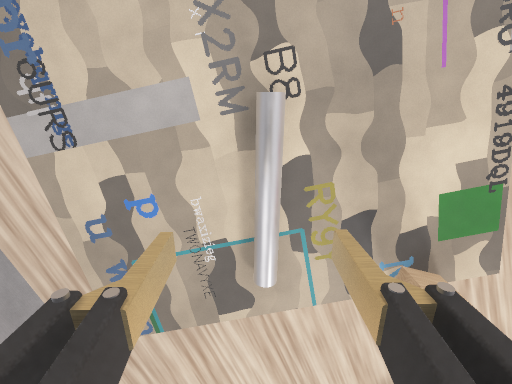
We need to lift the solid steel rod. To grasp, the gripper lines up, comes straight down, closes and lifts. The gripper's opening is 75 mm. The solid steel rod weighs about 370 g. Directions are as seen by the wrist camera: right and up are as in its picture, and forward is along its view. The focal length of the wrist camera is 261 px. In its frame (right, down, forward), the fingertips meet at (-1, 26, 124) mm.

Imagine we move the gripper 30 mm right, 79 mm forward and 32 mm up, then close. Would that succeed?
Yes.
